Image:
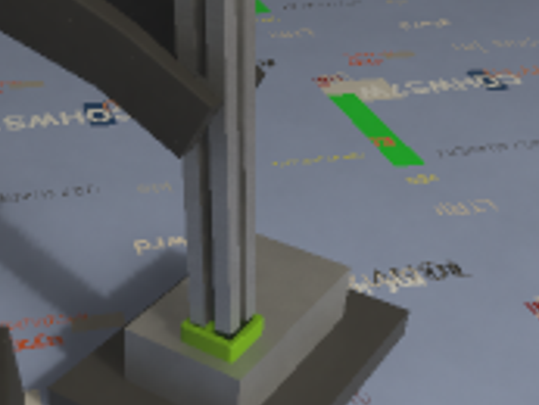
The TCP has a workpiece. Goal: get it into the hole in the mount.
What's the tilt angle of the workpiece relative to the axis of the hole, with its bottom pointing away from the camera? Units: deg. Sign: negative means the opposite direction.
-5.2
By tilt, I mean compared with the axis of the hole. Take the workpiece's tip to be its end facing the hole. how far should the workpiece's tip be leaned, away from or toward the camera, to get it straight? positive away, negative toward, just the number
+5.2°
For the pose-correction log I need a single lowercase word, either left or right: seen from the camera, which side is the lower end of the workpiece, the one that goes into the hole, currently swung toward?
right
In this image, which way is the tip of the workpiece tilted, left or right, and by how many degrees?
Right, 4.6 degrees
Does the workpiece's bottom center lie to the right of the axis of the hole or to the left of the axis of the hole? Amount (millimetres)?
0.1 mm right
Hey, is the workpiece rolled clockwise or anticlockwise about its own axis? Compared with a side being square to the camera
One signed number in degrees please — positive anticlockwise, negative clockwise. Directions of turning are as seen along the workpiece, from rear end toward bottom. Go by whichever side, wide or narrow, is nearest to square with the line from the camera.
-32.9
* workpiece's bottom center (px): [223, 317]
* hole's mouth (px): [222, 320]
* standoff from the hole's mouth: 1.3 mm
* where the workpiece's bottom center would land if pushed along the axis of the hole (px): [222, 320]
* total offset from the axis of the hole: 0.1 mm
